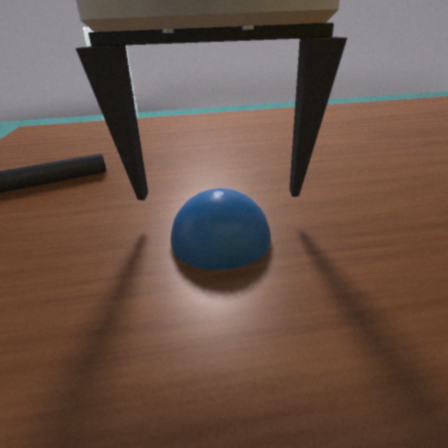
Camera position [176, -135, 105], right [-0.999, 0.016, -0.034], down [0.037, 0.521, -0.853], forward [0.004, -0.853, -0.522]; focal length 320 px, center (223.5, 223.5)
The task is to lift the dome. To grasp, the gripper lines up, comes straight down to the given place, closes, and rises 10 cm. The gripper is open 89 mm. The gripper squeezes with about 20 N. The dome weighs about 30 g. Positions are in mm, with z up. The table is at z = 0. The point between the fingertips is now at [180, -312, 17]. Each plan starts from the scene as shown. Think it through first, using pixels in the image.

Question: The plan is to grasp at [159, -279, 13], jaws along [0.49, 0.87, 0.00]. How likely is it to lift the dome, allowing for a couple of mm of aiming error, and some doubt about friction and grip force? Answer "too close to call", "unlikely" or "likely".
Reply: Open fingertips: [215, 278] and [284, 194]
Their height above the table: 13 mm
Way in: clear.
The fingers overlap it by 10 mm from their tips.
They meet a corner or a slope.
That's too steep for friction to hold.
Answer: unlikely

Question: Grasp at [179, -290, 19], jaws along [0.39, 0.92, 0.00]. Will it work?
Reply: Open fingertips: [182, 256] and [245, 179]
Their height above the table: 19 mm
Way in: clear.
The fingers overlap it by 10 mm from their tips.
They meet a corner or a slope.
That's too steep for friction to hold.
Answer: No.
